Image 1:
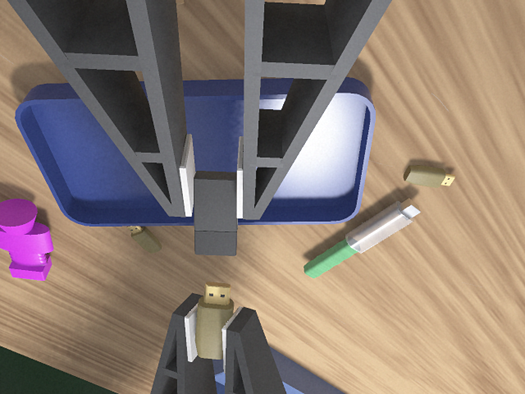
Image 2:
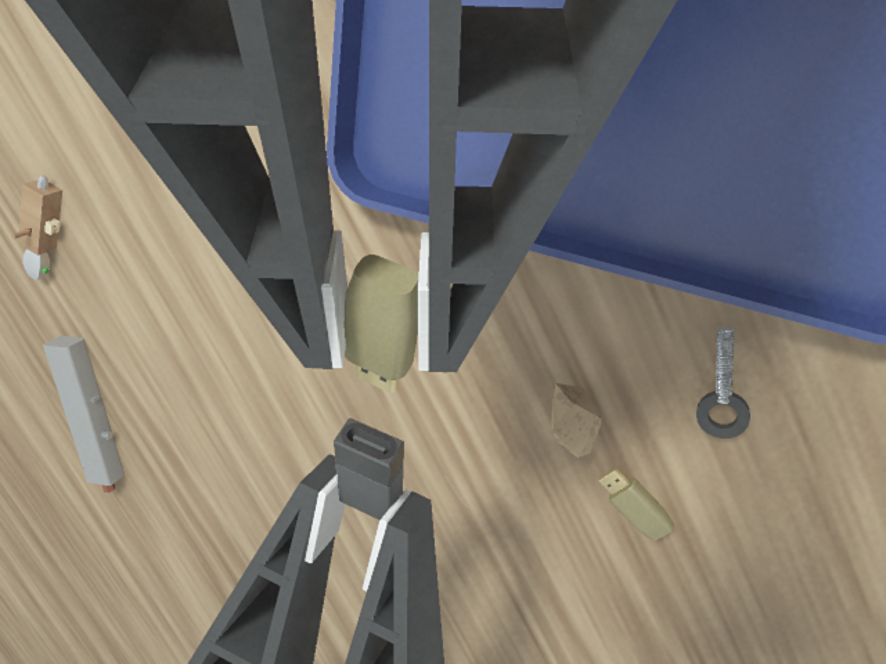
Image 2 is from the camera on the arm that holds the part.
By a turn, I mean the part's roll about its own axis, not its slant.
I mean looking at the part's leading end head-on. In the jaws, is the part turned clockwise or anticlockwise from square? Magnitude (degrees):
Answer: anticlockwise, 23 degrees

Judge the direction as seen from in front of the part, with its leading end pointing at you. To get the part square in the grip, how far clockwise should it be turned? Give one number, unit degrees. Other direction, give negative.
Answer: 23
